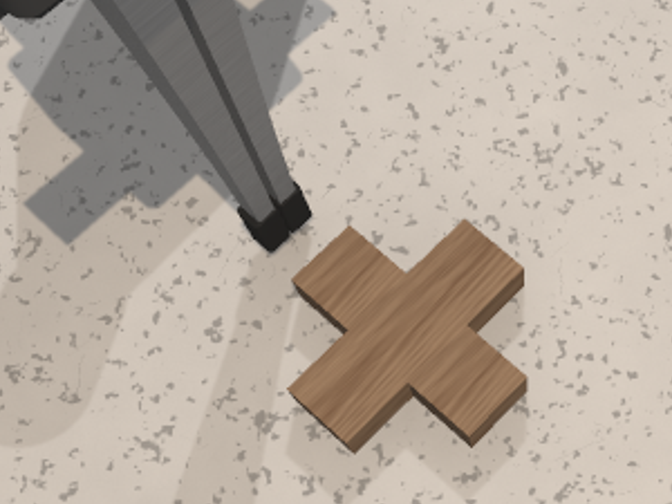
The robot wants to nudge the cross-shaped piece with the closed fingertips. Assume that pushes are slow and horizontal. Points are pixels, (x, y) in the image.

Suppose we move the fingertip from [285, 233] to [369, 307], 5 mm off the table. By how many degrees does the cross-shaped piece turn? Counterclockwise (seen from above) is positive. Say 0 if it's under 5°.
0
